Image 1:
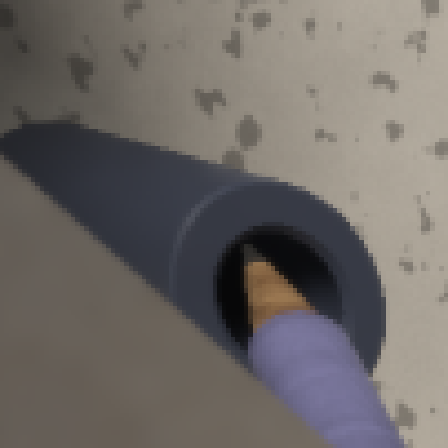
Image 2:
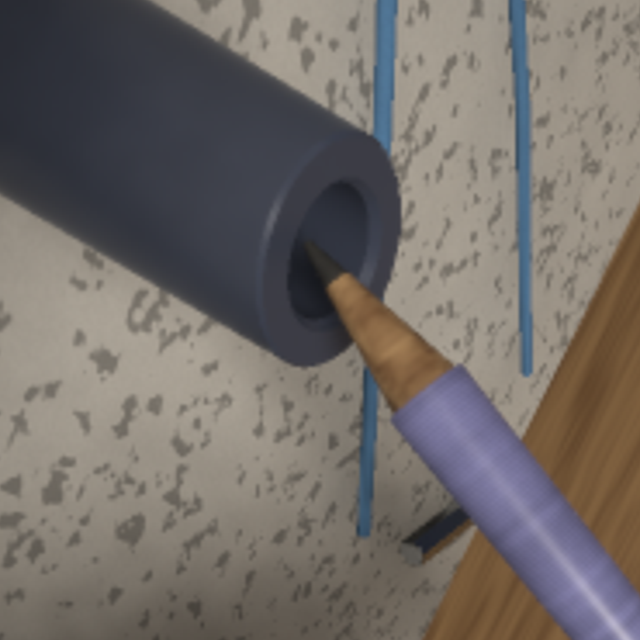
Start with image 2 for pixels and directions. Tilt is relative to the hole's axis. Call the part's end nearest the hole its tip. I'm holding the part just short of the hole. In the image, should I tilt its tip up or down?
Down

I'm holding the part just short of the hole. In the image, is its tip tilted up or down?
Up

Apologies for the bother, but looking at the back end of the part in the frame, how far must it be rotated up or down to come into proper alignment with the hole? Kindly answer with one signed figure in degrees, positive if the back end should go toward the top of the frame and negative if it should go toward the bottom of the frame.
+25.0°

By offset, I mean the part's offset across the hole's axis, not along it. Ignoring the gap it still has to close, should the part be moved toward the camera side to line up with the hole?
No

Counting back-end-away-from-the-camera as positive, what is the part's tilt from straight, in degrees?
18.3 degrees

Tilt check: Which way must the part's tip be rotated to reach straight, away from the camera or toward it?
The tip must be rotated 18.3° away from the camera.
